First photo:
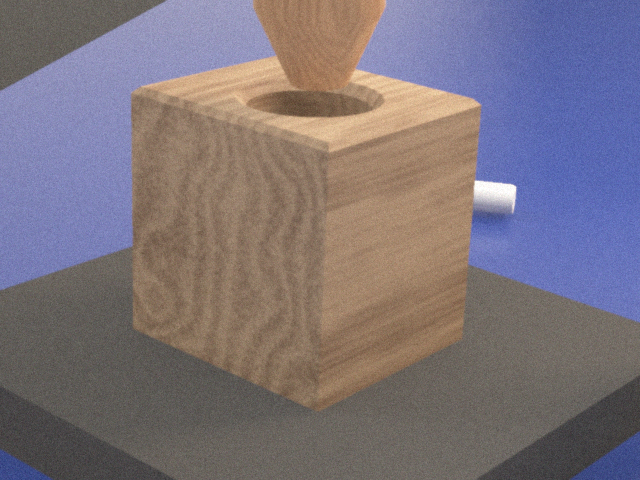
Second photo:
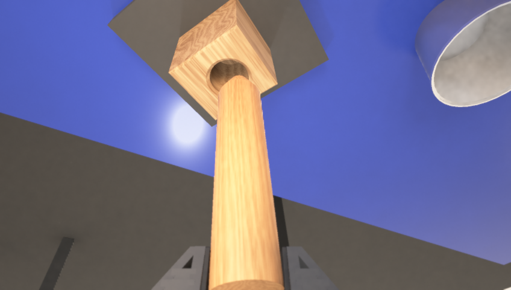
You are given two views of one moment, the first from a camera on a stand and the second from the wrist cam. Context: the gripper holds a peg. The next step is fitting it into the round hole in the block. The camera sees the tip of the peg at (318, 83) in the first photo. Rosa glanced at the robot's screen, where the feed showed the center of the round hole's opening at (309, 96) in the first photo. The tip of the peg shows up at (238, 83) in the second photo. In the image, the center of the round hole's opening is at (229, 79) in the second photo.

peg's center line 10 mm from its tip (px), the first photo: (319, 26)
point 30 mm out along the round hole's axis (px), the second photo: (229, 111)
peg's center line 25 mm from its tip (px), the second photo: (240, 110)
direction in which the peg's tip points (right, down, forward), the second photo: [-0.06, -0.72, 0.69]
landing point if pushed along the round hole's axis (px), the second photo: (238, 79)
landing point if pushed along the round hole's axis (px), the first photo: (318, 104)
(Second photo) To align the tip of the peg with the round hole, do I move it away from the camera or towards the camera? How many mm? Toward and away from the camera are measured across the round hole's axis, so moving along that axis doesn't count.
0.2 mm away
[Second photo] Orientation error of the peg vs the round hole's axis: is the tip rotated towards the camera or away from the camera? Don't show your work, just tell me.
towards
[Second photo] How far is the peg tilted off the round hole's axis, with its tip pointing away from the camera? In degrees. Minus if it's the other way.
-2
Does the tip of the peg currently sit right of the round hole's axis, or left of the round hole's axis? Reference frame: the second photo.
right
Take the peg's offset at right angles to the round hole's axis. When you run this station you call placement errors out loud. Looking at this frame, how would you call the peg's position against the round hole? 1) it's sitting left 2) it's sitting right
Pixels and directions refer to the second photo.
2
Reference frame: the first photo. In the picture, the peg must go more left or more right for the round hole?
More left
